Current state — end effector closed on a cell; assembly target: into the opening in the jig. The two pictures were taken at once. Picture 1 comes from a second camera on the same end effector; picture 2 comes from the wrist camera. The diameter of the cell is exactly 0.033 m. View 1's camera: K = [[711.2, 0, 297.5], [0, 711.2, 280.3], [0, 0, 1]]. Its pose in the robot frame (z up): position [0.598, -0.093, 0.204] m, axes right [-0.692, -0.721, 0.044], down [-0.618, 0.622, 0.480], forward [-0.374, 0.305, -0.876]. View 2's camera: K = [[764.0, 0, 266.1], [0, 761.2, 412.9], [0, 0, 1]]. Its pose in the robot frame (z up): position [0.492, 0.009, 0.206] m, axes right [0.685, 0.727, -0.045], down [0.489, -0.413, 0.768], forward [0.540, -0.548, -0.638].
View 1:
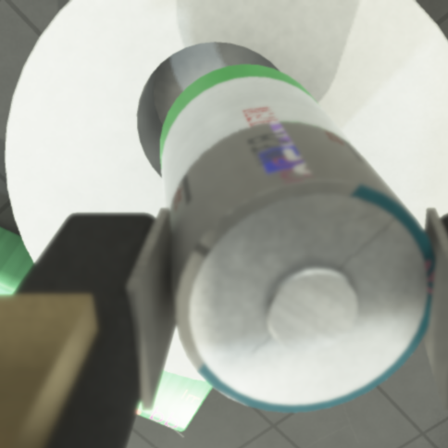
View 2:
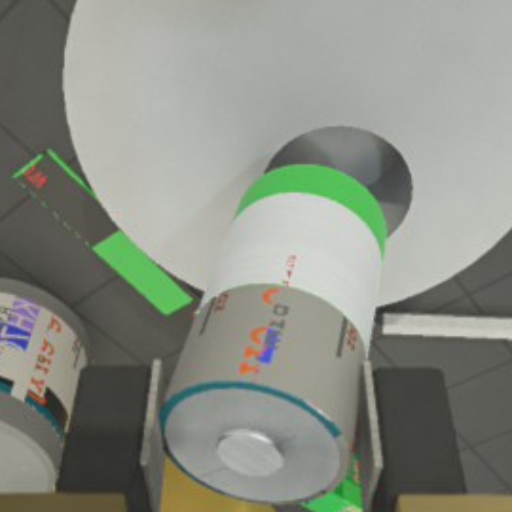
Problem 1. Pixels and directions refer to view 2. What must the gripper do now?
Tilt the cell's back end 9 degrees right, pivoting on its leading end. Shift the cell 5.7 mm right and 0.9 mm to the far side. Then guide it straight in.
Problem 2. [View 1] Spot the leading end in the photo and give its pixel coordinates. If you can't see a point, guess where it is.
[245, 149]
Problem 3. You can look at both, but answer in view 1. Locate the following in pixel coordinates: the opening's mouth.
[219, 126]
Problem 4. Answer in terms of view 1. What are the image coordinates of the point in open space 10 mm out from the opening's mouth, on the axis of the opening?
[217, 141]
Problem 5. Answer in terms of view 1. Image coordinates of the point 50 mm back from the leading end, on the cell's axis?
[294, 266]
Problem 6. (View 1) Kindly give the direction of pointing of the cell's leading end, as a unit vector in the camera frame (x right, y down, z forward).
[-0.20, -0.47, 0.86]
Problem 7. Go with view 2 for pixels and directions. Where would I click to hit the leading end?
[310, 231]
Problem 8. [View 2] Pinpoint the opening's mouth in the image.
[335, 196]
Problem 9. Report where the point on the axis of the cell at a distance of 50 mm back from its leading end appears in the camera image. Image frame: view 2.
[264, 401]
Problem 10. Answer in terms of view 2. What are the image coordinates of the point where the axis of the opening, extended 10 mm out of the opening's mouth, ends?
[336, 222]
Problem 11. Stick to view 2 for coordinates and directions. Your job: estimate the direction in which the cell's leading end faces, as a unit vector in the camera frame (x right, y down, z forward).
[0.20, -0.75, 0.63]
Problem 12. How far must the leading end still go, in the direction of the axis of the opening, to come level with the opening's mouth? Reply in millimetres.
14.0 mm
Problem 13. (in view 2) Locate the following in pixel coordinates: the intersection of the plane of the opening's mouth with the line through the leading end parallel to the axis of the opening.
[310, 193]
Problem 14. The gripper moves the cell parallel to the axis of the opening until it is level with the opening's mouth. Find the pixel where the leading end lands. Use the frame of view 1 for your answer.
[246, 128]
